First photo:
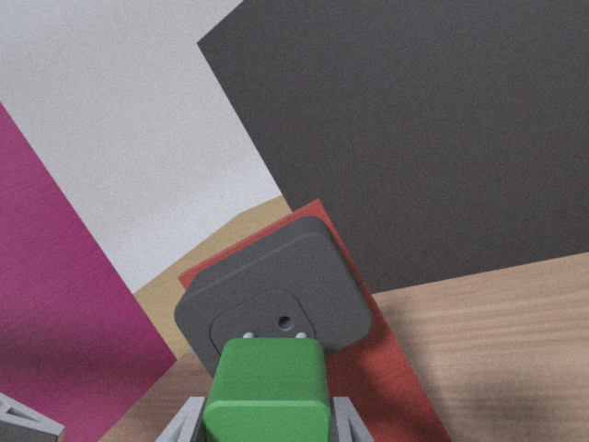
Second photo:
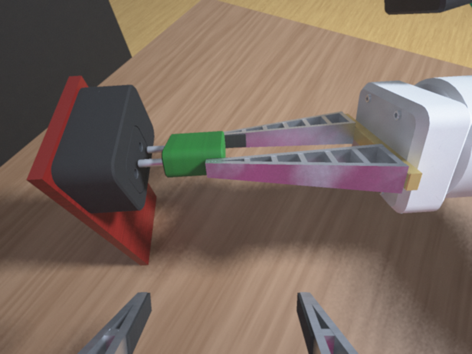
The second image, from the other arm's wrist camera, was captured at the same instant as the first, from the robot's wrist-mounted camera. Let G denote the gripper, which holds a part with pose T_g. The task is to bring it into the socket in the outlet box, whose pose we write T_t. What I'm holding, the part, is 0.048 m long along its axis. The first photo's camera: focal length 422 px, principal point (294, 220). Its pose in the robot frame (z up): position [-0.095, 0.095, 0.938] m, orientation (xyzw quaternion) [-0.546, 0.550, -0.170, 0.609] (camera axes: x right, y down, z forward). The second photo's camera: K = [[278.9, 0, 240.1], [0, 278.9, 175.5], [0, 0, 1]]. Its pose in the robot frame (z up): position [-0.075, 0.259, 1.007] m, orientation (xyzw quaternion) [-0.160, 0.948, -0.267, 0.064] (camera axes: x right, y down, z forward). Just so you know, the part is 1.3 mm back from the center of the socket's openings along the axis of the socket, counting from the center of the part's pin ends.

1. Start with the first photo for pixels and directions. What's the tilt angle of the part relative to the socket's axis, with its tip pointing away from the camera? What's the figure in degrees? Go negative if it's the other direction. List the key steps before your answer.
If it were straight, the part would be seen about 29° from end-on
It's seen about 29° from end-on
Its back end leans 29 - 29 = 0°
Final answer: 0
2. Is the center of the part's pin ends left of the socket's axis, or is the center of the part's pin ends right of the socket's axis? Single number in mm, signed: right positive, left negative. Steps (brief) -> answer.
Tip at (275, 337), socket at (262, 334)
Gap along the axis ≈ 1.3 mm
Pushed straight in, it lands at (275, 335)
Its miss has a component of 13.1 px right
Scale that way ≈ 2.73 px/mm
Offset = 13.1 / 2.73 = 4.8 mm
Final answer: +4.8
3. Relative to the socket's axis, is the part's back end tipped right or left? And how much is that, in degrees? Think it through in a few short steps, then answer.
Tip at (275, 337)
30 mm back along its center line: (271, 388)
If it were straight, that would be at (271, 388)
The difference has a component of 0.0 px left
At about 3.4 px/mm, that's 0.0 / 3.4 = 0.0 mm
Its back end leans asin(0.0 / 30) = 0° that way
Final answer: 0 degrees
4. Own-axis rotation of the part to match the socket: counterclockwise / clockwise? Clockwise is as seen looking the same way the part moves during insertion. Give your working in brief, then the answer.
Across its tip, its midline runs from (243, 337) to (307, 337)
Matched to the socket, that would run from (248, 351) to (303, 323)
So it's rolled about 29° clockwise
Final answer: counterclockwise
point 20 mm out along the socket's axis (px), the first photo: (257, 365)
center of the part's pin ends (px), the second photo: (143, 156)
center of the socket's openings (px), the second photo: (138, 159)
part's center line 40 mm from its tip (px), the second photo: (210, 152)
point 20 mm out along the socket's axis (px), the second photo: (173, 157)
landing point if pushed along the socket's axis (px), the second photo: (141, 156)
